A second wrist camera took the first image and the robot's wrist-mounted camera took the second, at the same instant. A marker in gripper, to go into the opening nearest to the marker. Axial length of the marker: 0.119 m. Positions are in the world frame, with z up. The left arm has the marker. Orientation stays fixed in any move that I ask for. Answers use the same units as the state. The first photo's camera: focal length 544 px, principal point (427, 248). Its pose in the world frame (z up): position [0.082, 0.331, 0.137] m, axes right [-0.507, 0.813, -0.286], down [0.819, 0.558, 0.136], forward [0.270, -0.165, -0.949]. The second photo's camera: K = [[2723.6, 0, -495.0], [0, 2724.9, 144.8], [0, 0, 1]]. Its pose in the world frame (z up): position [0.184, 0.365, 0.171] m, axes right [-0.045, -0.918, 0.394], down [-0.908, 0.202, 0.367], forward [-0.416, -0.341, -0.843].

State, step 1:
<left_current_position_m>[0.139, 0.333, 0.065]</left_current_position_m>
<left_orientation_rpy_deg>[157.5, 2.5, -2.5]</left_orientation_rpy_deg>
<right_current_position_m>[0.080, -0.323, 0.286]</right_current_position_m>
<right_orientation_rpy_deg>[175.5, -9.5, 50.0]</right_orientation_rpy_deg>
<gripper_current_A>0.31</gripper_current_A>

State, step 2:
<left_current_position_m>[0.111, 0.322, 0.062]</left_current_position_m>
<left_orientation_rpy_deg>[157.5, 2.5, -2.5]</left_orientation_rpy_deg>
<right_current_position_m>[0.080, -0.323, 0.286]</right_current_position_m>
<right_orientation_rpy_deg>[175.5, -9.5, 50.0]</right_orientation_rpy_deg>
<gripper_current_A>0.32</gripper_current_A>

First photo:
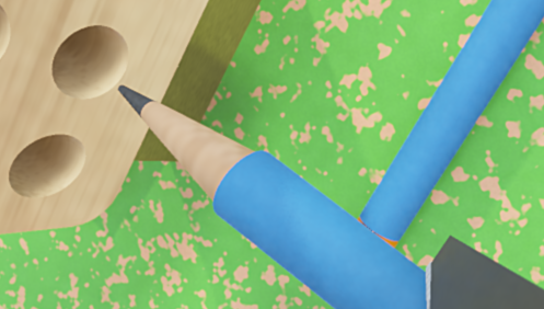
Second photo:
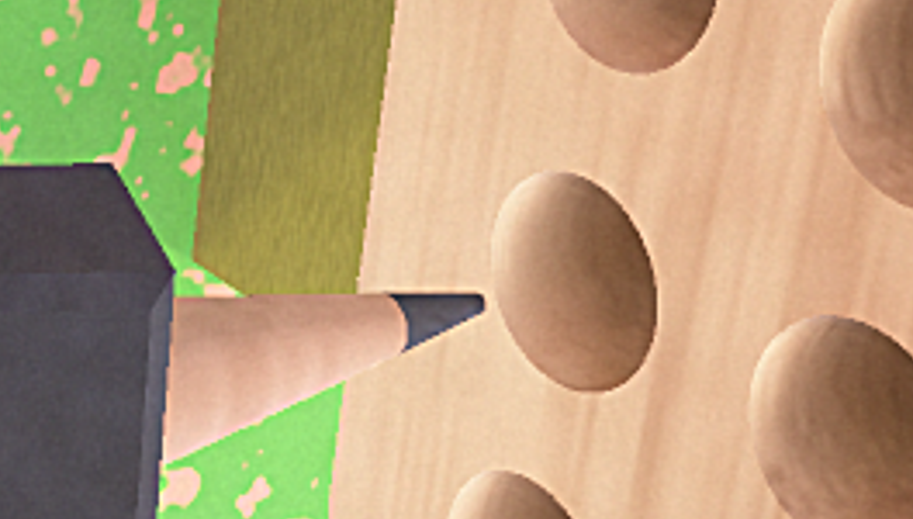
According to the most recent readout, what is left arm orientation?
[157.5, 2.5, -2.5]

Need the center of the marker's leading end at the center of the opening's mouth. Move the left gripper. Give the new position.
[0.110, 0.315, 0.062]
